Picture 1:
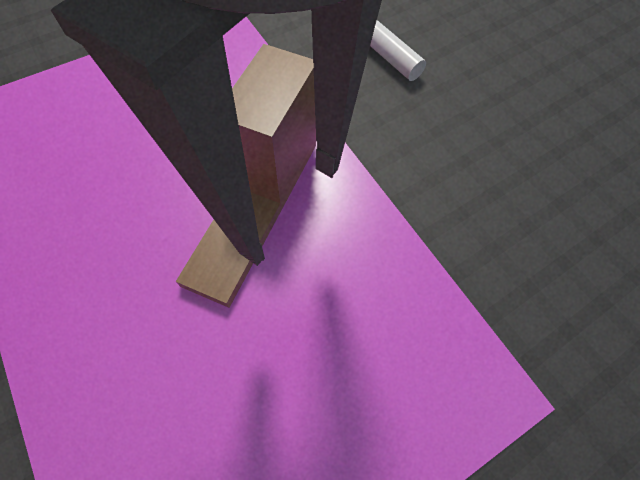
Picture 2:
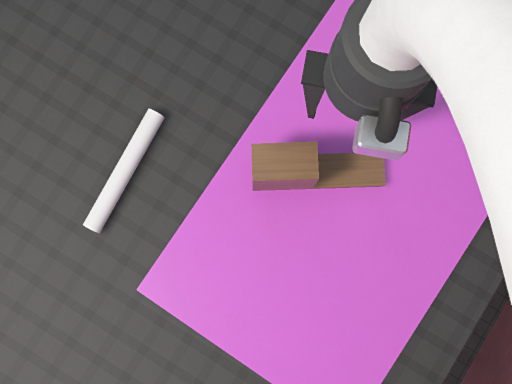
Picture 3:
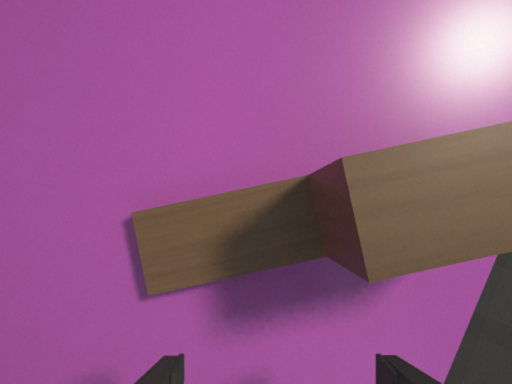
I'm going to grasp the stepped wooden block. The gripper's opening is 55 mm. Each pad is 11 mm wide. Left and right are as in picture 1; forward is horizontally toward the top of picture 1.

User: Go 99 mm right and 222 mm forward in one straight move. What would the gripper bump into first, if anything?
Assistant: Nothing
